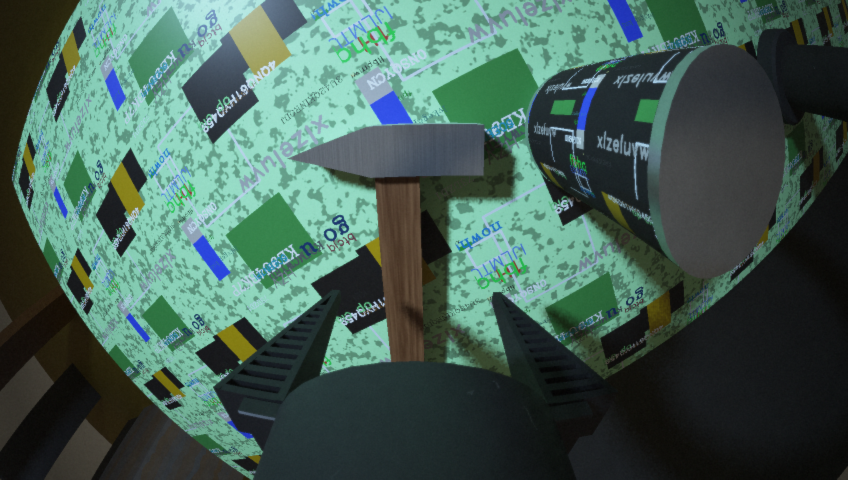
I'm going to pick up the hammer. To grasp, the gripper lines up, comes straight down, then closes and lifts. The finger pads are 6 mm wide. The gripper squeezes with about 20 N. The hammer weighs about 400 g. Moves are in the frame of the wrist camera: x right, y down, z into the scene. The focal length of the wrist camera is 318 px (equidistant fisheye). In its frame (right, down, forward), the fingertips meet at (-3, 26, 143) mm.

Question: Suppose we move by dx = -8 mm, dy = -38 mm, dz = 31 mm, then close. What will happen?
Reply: It's held firmly, and lifts cleanly.
